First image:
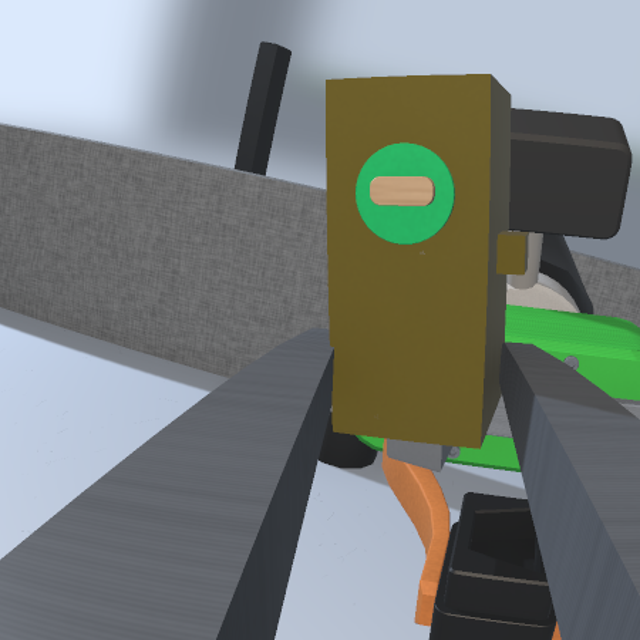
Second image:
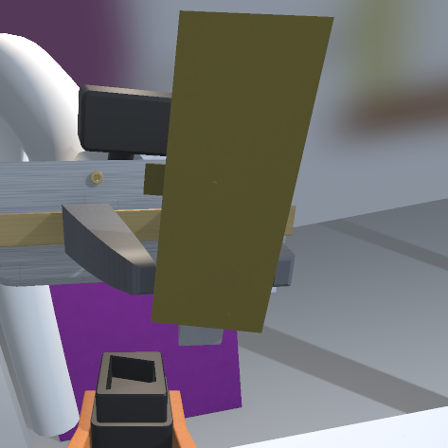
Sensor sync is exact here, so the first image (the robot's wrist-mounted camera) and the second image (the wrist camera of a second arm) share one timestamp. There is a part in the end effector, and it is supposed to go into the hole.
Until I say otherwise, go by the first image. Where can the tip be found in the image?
[423, 449]
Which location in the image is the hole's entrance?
[507, 533]
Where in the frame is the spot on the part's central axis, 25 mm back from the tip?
[425, 304]
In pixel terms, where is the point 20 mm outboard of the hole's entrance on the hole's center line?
[525, 429]
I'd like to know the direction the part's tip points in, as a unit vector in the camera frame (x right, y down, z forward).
[0.00, 0.98, 0.20]
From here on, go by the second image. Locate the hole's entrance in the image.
[131, 370]
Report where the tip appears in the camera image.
[198, 334]
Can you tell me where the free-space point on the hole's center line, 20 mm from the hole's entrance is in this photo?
[130, 297]
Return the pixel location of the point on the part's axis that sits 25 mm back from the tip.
[214, 227]
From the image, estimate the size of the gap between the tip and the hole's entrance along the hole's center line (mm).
11.9
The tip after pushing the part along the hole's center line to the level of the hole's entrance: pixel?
[195, 377]
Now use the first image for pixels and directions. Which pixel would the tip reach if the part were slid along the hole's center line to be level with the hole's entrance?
[417, 507]
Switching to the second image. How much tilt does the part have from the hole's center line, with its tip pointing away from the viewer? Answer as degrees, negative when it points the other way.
2
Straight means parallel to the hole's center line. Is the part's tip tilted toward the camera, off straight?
No.
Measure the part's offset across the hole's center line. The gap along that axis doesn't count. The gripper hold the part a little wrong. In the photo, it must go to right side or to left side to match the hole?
Left side
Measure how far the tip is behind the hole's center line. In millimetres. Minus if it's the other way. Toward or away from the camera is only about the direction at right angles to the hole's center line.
-2.9
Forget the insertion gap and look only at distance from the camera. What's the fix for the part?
Move it away from the camera.
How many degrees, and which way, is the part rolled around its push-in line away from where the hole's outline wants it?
5° clockwise.
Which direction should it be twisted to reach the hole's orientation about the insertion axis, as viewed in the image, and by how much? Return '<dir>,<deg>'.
counterclockwise,5
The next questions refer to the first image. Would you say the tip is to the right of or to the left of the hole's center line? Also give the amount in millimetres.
16.1 mm left
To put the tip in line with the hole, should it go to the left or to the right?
right
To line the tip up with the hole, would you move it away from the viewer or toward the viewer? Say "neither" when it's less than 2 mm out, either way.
toward
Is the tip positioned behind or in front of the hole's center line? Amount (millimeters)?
4.6 mm behind
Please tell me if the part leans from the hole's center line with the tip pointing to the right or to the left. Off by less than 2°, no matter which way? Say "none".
right
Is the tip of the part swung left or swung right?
It's swung right.
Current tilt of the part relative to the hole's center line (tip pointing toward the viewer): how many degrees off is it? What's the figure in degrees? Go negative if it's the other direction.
3
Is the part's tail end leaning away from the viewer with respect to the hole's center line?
yes
